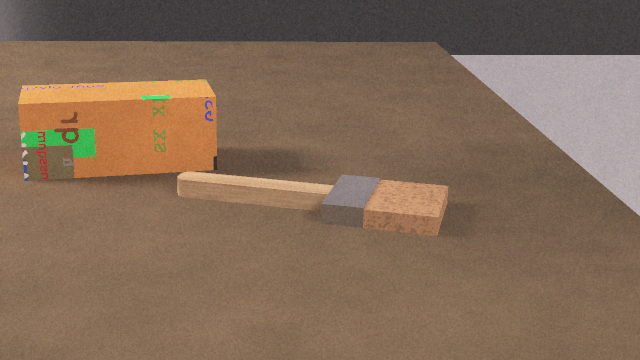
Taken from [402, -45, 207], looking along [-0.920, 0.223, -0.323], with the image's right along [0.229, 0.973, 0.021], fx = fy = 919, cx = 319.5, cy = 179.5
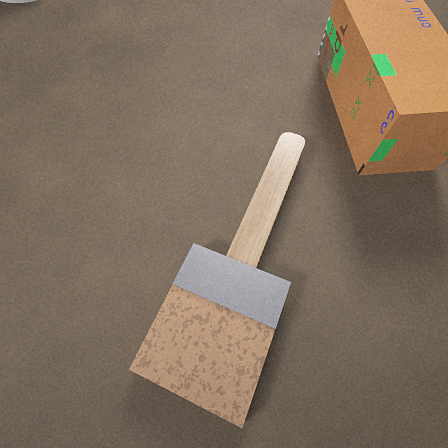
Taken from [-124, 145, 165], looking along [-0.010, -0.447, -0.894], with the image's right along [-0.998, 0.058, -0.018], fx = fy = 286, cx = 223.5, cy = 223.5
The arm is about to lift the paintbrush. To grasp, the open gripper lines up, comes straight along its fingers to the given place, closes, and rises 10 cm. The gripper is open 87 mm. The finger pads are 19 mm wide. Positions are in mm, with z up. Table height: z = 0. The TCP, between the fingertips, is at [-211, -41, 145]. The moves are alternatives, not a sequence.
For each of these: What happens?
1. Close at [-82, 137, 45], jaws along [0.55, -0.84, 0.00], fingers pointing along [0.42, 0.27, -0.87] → The fingers miss it, and close on air.
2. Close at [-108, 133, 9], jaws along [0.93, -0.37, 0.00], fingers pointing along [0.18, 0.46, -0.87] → It's held firmly, and lifts cleanly.
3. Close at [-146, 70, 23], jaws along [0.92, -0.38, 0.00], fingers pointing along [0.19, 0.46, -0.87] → The fingers miss it, and close on air.
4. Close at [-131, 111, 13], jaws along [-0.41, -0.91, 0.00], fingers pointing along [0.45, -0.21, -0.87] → A finger hits the paintbrush on the way in.
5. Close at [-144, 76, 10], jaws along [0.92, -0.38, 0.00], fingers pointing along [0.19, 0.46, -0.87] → It's held firmly, and lifts cleanly.
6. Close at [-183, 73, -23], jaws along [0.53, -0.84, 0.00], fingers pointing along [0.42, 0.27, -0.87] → A finger hits the paintbrush on the way in.
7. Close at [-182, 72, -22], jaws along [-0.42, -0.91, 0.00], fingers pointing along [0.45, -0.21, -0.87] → A finger hits the box on the way in.
